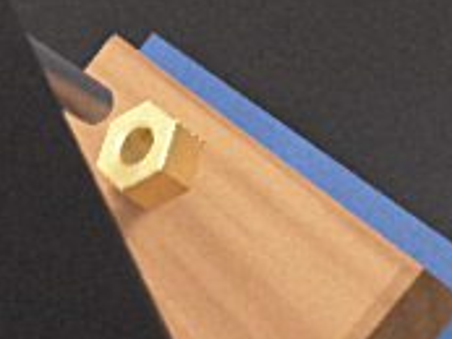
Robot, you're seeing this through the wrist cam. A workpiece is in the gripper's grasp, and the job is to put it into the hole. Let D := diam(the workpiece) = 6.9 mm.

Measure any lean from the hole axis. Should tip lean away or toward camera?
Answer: toward
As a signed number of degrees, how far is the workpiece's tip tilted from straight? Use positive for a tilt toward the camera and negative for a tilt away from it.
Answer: -14.6°
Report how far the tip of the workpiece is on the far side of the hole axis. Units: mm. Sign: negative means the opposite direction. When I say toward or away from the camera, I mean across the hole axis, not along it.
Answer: -7
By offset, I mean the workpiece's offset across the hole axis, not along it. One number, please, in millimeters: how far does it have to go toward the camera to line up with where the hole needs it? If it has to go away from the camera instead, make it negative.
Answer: -7 mm
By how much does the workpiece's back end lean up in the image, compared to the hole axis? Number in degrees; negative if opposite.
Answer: -2.3
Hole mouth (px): (133, 143)
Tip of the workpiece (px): (95, 104)
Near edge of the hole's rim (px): (145, 152)
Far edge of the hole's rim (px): (121, 135)
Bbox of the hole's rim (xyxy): [116, 124, 151, 163]
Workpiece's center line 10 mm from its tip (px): (61, 83)
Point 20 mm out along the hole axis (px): (57, 89)
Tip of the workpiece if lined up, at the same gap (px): (69, 97)
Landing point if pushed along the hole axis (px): (161, 151)
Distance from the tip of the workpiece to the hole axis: 7 mm
